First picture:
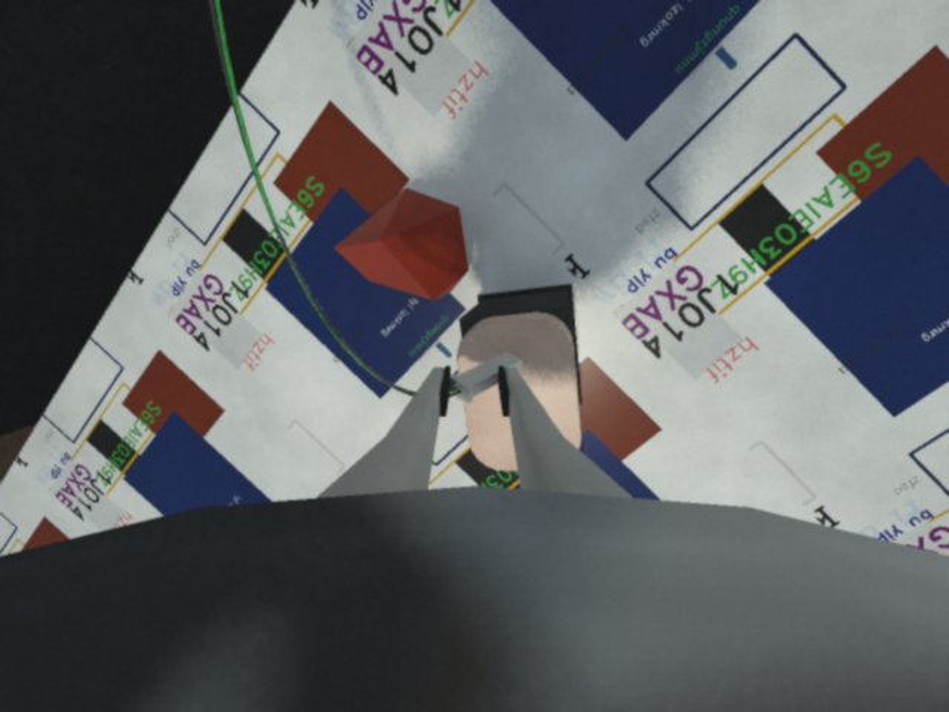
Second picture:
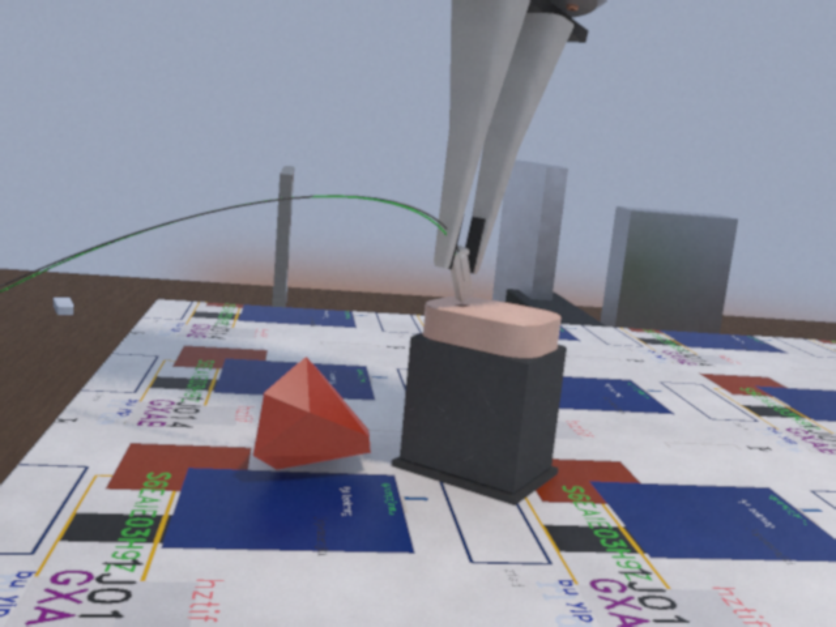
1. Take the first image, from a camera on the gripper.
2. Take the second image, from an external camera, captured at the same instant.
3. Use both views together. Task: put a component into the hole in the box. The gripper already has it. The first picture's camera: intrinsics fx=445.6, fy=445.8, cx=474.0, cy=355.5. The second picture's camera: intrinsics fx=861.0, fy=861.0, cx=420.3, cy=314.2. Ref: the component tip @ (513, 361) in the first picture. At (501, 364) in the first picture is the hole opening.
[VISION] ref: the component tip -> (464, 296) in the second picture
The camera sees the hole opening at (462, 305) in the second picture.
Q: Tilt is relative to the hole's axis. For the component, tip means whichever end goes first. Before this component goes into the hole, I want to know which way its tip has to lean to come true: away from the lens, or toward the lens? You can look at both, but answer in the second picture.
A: Toward the lens
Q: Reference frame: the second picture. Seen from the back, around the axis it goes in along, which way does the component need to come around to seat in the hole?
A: Counterclockwise
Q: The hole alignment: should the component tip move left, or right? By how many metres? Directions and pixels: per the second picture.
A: 0.001 m left
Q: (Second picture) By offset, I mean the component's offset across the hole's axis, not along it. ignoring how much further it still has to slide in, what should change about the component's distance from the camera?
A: make it closer
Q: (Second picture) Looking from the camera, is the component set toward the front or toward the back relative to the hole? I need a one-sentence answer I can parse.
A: It is set toward the back.
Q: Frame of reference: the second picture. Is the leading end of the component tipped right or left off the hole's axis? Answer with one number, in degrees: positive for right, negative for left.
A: 12
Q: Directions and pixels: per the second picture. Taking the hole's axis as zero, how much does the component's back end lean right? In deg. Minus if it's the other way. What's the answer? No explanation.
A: -12
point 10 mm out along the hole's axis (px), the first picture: (498, 373)
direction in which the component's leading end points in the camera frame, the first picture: [0.70, -0.32, 0.64]
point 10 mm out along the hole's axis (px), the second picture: (464, 282)
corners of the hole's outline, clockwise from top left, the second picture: (453, 305), (461, 303), (471, 305), (463, 307)
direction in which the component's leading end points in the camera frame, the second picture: [0.16, 0.71, 0.69]
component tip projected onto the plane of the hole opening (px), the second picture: (463, 303)
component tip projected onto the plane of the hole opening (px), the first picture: (514, 358)
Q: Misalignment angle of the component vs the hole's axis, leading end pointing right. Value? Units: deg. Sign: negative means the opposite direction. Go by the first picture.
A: 29
